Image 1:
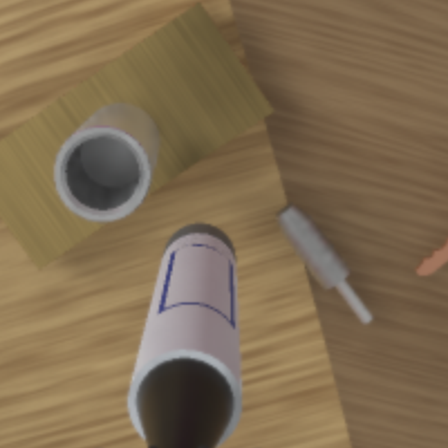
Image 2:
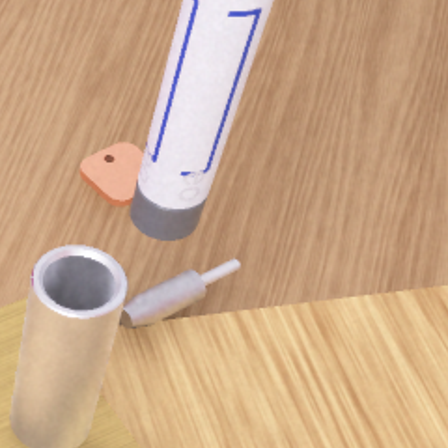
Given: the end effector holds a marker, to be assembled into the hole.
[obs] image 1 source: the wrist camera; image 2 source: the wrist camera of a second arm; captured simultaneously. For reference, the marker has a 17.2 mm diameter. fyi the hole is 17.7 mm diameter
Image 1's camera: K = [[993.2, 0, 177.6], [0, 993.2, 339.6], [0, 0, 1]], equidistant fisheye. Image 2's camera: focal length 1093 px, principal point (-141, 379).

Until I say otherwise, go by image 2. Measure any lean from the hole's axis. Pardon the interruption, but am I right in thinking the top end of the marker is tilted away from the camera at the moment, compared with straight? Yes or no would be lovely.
No

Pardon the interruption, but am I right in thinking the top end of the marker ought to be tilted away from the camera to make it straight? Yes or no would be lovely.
Yes

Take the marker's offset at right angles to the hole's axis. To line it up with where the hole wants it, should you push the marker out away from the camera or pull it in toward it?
Pull in

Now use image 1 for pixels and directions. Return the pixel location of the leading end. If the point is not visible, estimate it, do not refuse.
(199, 257)

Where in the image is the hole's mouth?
(102, 174)

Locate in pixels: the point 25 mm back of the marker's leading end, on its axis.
(197, 284)

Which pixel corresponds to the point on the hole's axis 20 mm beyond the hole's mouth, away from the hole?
(93, 189)

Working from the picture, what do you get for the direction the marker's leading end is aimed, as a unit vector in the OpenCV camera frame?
[0.05, -0.32, 0.95]

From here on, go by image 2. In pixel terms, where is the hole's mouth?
(79, 279)

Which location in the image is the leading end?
(163, 217)

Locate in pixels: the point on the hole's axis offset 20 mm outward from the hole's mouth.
(91, 222)

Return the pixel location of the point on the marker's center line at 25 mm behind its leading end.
(184, 145)

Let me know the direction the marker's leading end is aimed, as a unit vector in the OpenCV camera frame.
[0.03, 0.56, 0.83]

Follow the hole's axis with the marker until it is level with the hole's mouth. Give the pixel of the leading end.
(163, 218)

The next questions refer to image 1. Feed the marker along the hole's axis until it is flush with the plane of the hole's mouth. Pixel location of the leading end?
(199, 257)

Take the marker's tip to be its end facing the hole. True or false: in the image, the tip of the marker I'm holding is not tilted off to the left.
True

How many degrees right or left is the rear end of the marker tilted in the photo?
2° left.

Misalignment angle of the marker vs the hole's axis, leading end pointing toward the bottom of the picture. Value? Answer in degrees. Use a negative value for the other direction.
0

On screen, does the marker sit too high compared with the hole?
No
